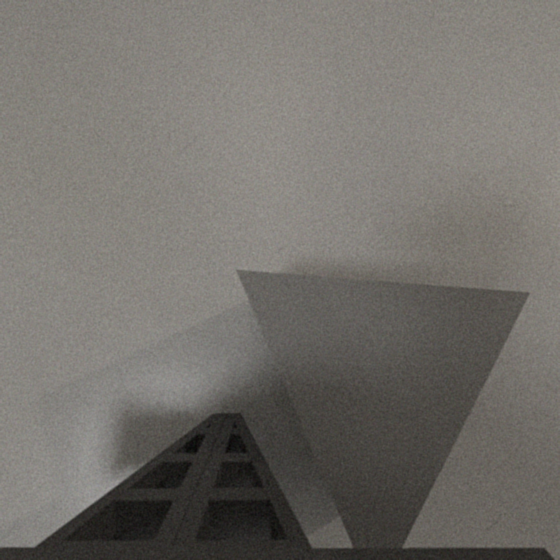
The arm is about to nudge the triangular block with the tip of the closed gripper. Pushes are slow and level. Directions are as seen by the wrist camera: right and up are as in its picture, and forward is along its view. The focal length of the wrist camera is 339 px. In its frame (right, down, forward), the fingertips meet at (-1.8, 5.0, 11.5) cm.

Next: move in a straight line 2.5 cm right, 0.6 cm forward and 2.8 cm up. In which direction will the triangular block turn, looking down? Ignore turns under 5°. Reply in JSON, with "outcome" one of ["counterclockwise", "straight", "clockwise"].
{"outcome": "clockwise"}

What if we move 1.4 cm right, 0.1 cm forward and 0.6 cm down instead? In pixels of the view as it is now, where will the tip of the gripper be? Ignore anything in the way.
(269, 444)

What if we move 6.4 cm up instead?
(227, 238)
